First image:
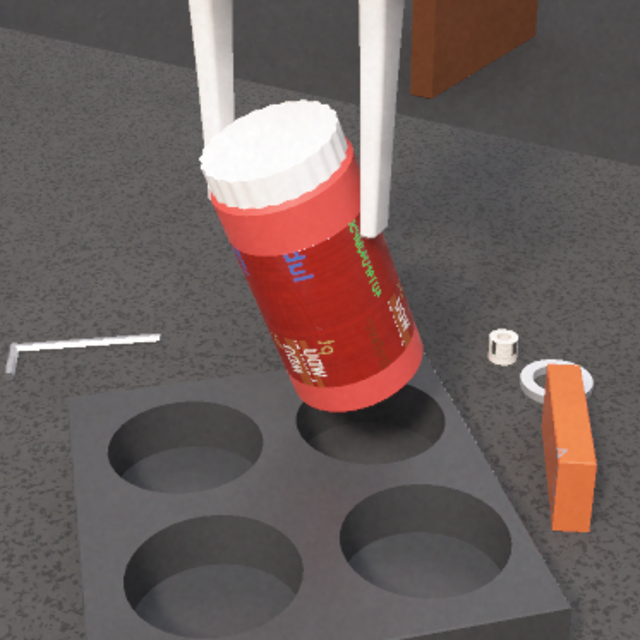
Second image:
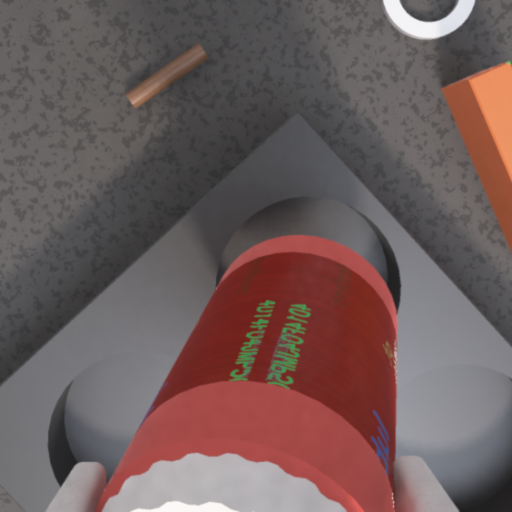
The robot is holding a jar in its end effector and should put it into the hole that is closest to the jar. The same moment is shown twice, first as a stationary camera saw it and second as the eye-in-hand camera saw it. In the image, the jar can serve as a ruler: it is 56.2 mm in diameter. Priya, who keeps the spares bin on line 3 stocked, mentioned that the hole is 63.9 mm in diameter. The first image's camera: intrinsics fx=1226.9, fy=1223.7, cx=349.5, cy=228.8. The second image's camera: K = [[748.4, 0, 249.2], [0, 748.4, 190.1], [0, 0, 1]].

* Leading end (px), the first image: (359, 366)
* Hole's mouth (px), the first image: (370, 418)
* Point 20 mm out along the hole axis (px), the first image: (371, 379)
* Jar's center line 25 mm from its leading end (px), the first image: (341, 321)
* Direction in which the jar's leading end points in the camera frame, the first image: [0.29, 0.79, 0.54]
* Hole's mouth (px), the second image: (308, 289)
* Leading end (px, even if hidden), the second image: (304, 318)
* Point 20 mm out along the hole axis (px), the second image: (313, 300)
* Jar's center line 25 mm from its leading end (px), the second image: (293, 359)
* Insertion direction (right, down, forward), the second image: [-0.01, -0.04, 1.00]
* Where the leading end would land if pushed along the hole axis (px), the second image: (297, 301)
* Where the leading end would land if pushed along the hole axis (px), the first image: (358, 421)

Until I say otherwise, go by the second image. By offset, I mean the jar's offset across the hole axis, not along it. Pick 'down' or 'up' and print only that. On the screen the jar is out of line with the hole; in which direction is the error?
down

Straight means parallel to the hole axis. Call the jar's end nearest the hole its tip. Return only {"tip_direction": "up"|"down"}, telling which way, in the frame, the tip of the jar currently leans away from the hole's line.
{"tip_direction": "up"}

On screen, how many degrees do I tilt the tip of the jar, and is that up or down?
15°, down

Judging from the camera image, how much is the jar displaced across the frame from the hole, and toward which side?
3.6 mm toward the left

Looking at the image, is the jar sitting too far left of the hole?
Yes

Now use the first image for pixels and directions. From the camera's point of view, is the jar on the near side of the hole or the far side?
The near side.

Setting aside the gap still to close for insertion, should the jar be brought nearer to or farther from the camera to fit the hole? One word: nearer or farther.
farther
